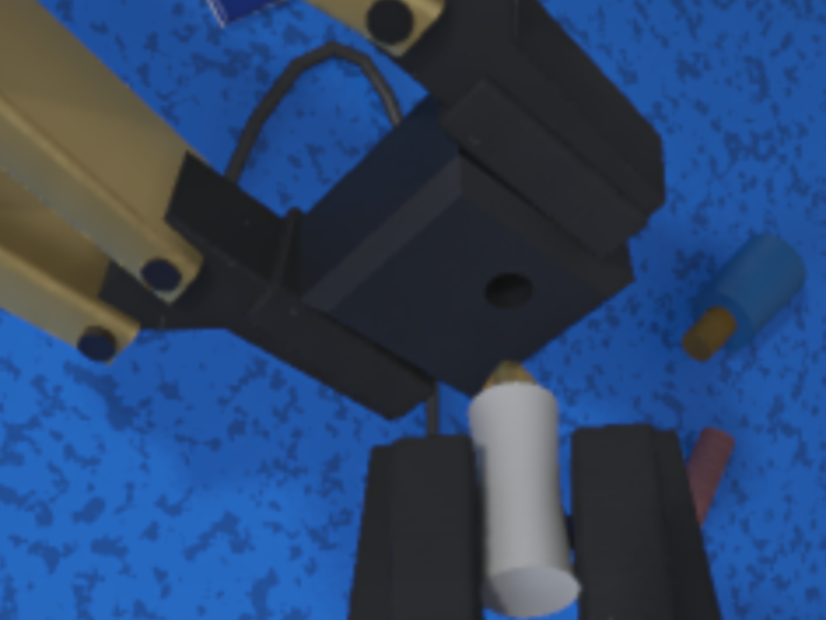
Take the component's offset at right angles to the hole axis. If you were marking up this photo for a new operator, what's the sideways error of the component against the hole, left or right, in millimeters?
Left, 0.7 mm
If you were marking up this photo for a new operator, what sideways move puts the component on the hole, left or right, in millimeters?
Right, 0.7 mm
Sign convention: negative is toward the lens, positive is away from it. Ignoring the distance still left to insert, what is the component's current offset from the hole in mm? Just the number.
-5.9
